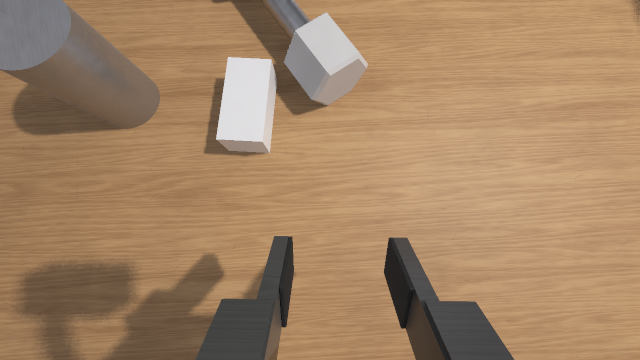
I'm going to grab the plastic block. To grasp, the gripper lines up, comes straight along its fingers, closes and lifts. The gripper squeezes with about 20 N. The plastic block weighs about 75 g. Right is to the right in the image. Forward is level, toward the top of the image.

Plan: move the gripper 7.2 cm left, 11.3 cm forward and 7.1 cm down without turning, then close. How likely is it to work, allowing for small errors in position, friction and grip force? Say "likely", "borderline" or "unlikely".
likely

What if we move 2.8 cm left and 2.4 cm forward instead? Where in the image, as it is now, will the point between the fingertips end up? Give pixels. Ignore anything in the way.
(283, 205)

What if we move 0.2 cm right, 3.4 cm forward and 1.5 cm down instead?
(339, 190)

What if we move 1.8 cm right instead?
(375, 254)

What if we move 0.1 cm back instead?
(340, 256)

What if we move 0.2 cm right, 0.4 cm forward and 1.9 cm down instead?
(339, 244)

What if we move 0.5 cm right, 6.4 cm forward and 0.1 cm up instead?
(347, 129)

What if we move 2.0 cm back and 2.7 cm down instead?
(336, 285)

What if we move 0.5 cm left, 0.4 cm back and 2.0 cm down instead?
(328, 259)
